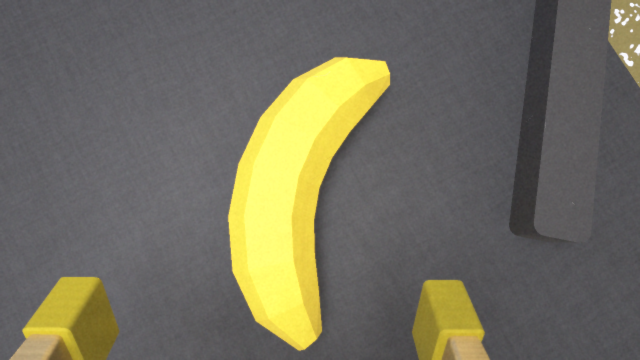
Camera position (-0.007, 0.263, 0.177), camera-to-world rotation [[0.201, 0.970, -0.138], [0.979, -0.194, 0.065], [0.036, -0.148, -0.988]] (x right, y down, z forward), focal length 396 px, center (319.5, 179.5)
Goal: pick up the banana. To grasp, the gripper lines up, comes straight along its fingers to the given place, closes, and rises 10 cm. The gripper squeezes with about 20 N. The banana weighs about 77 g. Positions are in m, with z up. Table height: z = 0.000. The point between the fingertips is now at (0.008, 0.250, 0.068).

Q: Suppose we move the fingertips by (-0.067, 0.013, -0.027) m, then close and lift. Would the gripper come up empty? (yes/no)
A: yes

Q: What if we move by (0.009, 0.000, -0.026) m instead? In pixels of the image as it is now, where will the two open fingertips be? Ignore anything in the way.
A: (155, 319) and (400, 320)

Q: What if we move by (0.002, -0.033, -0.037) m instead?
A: (68, 315) and (299, 316)
